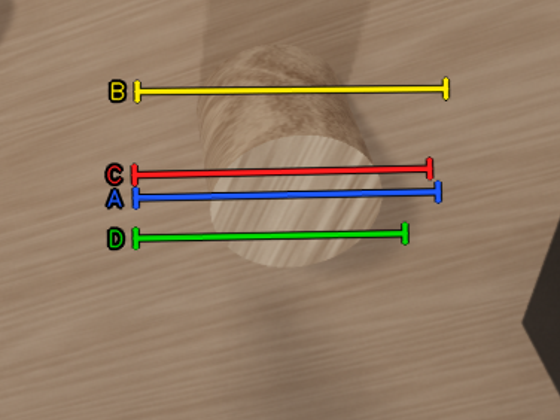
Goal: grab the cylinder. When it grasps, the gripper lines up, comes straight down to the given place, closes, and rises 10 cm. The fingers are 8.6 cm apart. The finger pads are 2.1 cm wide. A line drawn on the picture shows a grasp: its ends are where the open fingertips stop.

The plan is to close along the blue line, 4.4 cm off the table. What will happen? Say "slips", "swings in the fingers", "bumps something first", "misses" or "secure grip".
secure grip
